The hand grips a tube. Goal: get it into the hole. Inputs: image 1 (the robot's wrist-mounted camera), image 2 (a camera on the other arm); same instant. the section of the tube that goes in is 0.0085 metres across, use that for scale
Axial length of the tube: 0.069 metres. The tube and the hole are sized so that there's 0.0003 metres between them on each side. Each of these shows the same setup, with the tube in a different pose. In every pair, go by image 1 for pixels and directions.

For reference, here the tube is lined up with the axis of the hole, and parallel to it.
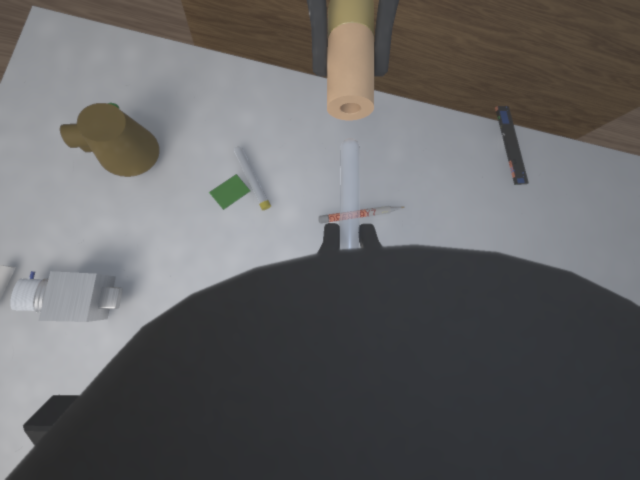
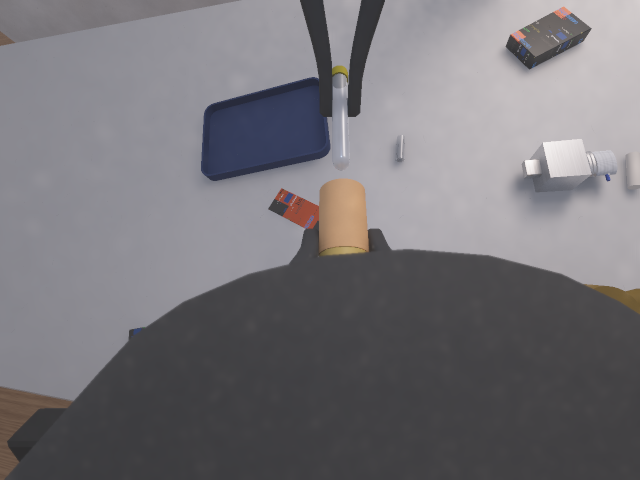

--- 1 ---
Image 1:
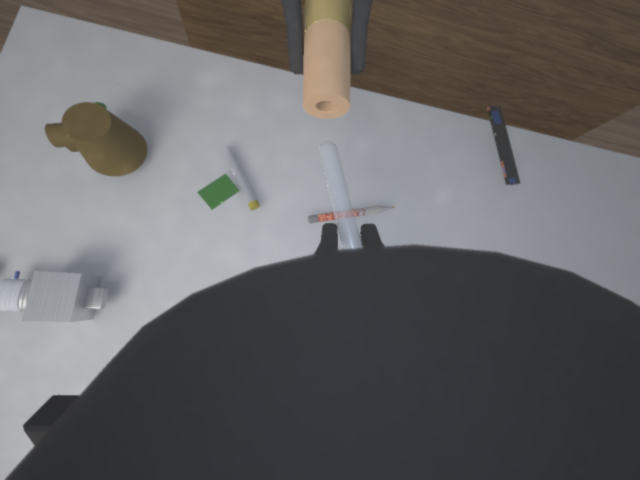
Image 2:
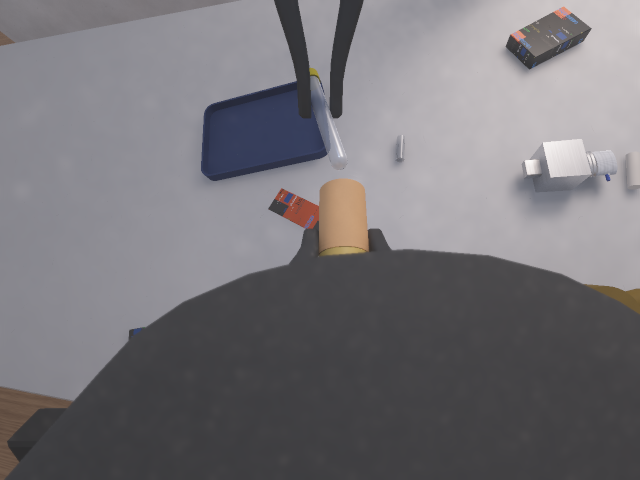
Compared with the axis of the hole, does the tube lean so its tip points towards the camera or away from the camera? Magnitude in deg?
away, 1 degree
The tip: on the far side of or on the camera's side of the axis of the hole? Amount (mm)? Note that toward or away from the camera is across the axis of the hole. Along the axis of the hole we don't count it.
far side, 2 mm
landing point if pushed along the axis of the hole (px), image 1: (326, 108)

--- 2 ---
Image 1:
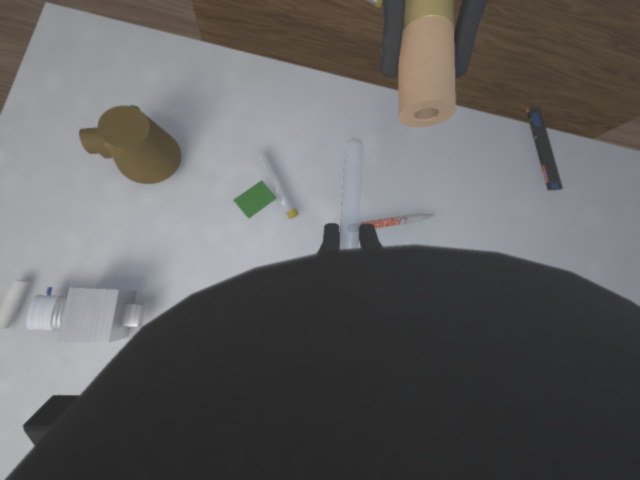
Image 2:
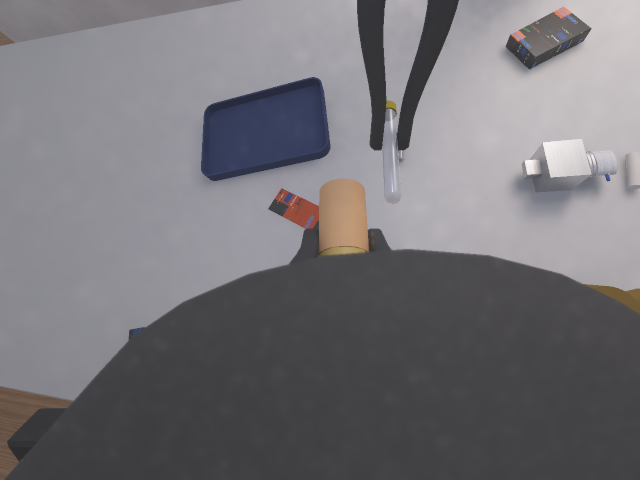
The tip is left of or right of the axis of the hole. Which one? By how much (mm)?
left, 29 mm
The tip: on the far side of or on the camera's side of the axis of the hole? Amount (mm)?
far side, 9 mm
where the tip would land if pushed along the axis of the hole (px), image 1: (354, 131)

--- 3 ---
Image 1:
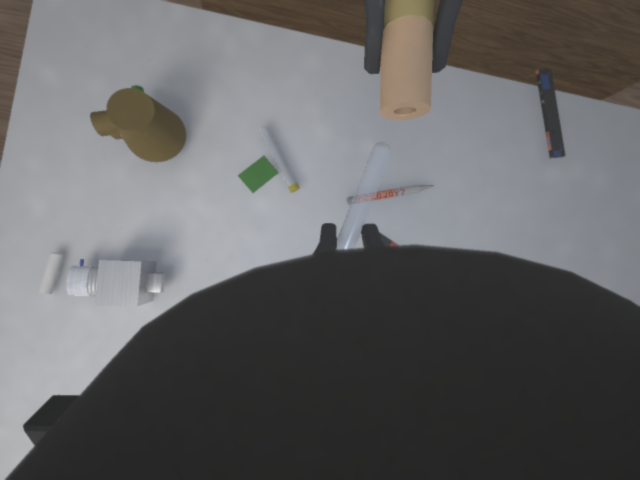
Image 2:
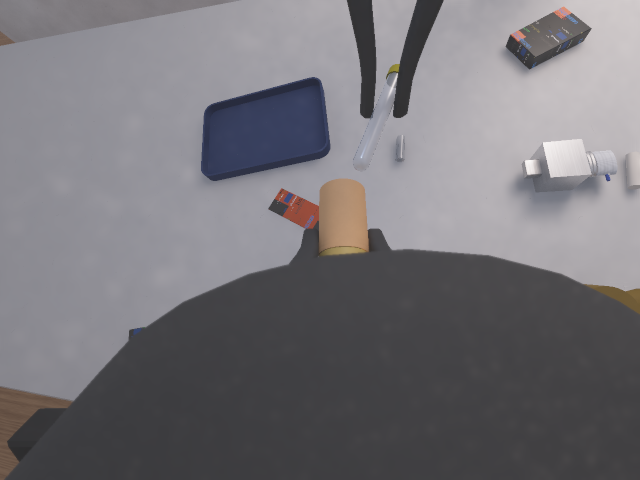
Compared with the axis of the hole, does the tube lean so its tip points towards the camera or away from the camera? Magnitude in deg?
away, 7 degrees
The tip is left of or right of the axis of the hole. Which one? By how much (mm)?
left, 8 mm
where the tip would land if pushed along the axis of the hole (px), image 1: (385, 111)
